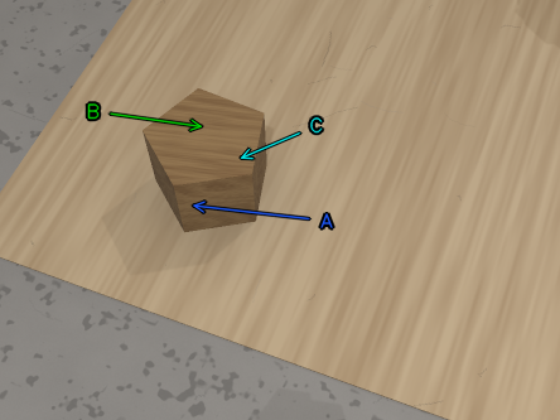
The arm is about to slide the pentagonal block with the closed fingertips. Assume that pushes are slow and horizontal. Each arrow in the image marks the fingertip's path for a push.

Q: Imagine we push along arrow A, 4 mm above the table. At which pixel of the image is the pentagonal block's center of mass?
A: (210, 162)

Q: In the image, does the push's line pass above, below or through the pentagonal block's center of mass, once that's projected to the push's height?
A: Below it

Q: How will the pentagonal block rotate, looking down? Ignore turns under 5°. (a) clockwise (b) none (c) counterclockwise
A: a
